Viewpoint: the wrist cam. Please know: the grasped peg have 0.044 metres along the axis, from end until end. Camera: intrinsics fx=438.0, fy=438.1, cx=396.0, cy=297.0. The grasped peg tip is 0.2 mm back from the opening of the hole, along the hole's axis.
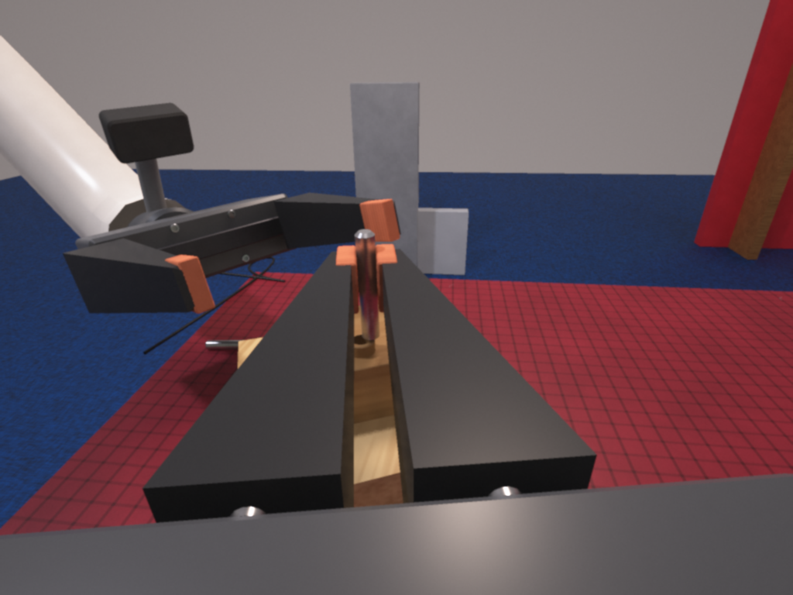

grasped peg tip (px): [371, 337]
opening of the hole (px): [360, 339]
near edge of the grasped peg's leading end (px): [371, 340]
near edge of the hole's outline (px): [361, 344]
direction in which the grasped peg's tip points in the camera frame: [0.03, 0.89, 0.46]
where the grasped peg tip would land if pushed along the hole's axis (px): [371, 338]
